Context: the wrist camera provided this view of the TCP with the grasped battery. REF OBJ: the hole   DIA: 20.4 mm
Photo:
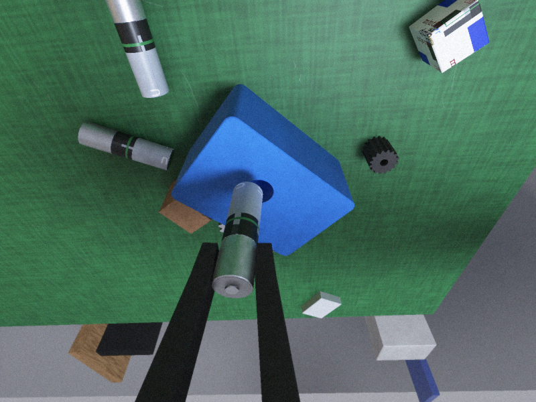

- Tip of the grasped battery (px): x=248, y=193
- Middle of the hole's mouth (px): x=258, y=191
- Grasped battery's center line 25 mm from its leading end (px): x=243, y=222
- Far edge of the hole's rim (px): x=257, y=202
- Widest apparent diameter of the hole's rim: 30 px
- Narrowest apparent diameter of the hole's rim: 23 px
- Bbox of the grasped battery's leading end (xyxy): [233, 181, 262, 204]
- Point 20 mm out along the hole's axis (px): x=257, y=212
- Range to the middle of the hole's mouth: 18.4 cm
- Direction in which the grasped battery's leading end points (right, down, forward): [0.05, -0.65, 0.75]
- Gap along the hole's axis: 14 mm
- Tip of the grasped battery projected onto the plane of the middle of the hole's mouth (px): x=249, y=179
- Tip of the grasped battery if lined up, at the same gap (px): x=258, y=205
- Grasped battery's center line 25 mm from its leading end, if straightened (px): x=245, y=222

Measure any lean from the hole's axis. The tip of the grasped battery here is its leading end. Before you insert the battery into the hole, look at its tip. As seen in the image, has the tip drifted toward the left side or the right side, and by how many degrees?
The right side, 3 degrees

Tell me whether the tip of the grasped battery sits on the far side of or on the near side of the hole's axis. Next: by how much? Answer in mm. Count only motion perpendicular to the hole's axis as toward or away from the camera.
10 mm to the near side

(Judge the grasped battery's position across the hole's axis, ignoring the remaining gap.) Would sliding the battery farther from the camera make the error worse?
No
